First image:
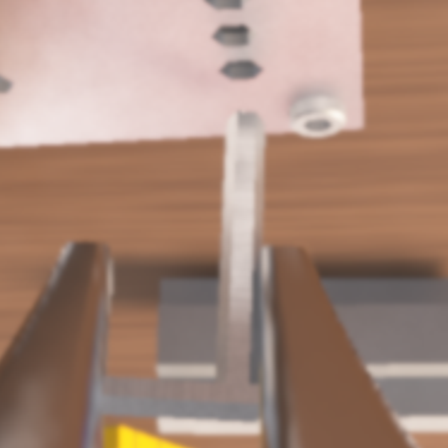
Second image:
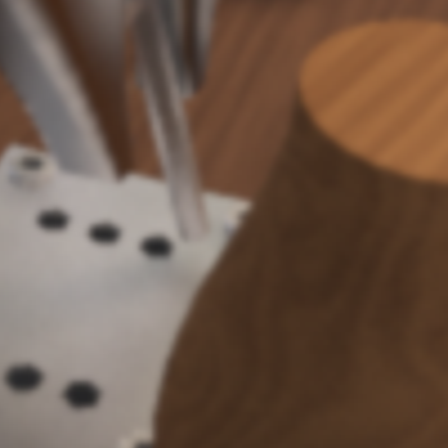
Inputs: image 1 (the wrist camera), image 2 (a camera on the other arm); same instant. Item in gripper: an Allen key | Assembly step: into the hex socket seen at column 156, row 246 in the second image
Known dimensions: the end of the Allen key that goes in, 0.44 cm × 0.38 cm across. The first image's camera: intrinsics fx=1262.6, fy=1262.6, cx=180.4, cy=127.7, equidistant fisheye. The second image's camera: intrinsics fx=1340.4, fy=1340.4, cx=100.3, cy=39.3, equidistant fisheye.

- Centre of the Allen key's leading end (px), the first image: [245, 120]
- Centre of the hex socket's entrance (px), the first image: [241, 70]
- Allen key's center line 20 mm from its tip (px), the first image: [241, 259]
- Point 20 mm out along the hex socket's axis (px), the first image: [242, 232]
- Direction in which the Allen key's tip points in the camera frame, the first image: [0.06, -0.74, 0.67]
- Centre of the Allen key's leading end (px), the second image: [195, 234]
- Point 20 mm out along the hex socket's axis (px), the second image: [165, 129]
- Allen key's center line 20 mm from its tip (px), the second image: [166, 110]
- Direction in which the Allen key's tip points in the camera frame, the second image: [0.22, 0.86, 0.46]
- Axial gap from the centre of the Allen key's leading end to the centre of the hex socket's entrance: 3.8 mm
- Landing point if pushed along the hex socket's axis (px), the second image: [193, 255]
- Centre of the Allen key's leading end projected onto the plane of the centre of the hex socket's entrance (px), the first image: [245, 92]
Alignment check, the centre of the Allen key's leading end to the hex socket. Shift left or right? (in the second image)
Left
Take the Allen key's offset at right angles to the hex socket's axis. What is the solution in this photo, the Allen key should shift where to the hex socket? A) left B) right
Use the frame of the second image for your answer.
A
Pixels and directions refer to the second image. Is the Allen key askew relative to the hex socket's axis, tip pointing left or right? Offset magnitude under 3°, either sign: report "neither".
Right
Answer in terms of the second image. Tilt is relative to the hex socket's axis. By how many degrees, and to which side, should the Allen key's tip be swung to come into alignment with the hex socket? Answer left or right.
15 degrees, left
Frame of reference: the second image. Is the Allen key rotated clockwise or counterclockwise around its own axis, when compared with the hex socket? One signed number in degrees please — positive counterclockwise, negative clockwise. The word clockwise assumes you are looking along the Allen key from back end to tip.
-8
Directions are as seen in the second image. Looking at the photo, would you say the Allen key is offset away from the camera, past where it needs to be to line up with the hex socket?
No
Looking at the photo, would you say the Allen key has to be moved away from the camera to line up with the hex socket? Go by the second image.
Yes
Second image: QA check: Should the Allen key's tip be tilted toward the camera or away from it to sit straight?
The tip should be tilted 3° away from the camera.
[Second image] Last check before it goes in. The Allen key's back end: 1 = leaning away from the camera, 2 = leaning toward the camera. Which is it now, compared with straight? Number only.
1
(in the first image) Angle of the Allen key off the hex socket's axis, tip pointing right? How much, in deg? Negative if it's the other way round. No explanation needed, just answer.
2
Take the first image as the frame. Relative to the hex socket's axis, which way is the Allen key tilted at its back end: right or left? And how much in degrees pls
2° left
